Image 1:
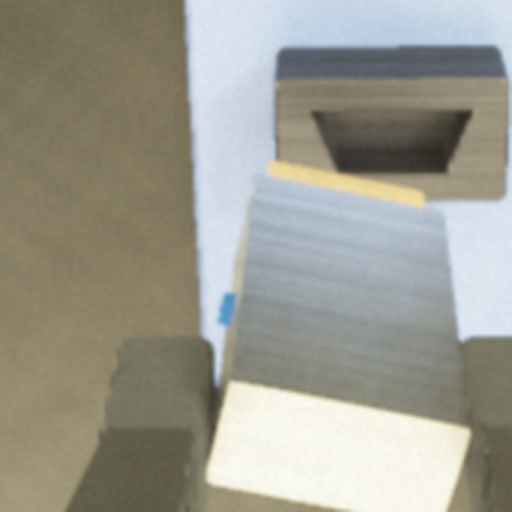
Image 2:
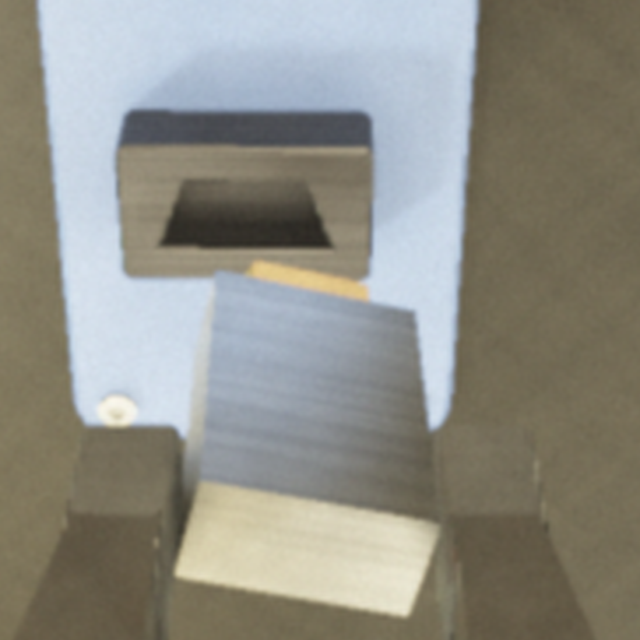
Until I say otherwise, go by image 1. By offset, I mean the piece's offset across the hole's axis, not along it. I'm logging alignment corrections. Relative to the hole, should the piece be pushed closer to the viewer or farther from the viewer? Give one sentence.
It should be pushed farther from the viewer.

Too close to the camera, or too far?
Too close.

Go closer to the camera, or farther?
Farther.

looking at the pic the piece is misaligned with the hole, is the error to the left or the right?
to the left

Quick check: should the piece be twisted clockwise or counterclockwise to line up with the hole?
counterclockwise

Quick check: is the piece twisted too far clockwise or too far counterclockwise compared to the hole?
clockwise
